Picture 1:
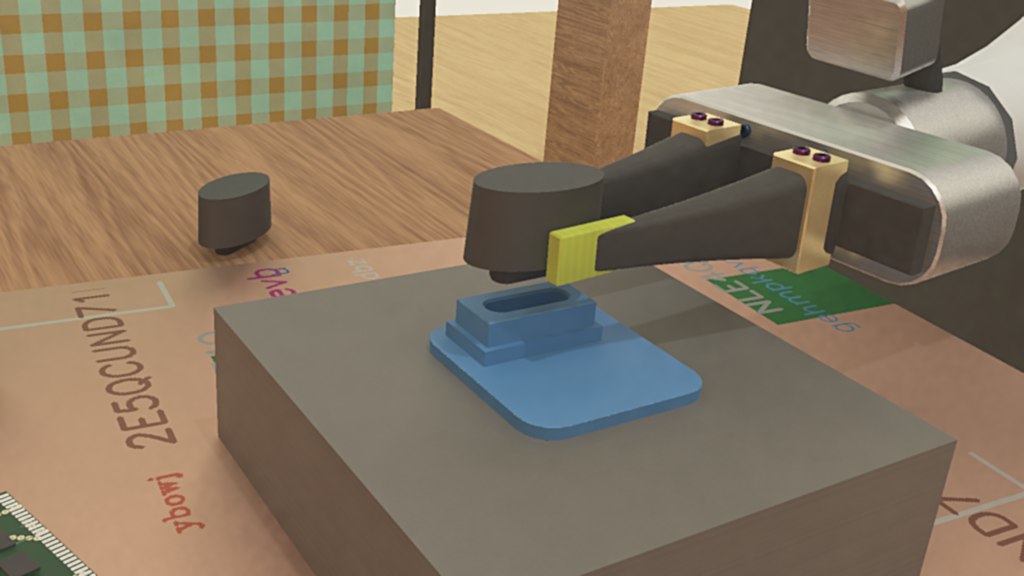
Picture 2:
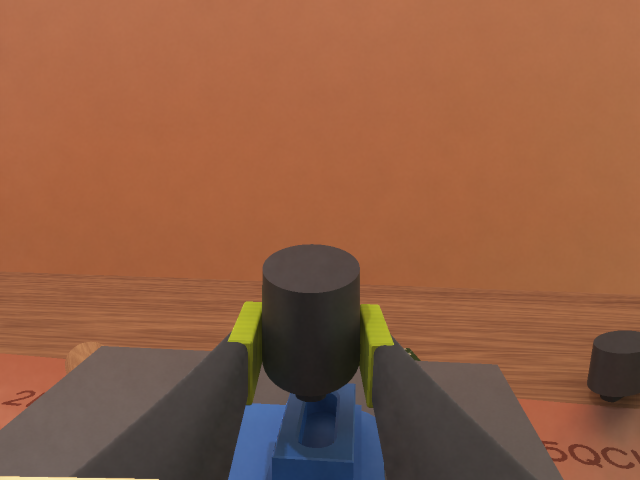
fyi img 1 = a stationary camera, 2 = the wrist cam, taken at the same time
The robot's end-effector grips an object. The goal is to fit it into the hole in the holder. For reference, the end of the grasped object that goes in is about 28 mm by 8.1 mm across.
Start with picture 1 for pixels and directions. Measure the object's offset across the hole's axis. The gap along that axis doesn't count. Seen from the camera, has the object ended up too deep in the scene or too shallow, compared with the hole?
Too shallow
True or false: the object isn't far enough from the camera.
True
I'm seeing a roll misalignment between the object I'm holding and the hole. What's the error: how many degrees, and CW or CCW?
5° CCW
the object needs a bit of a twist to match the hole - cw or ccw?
cw
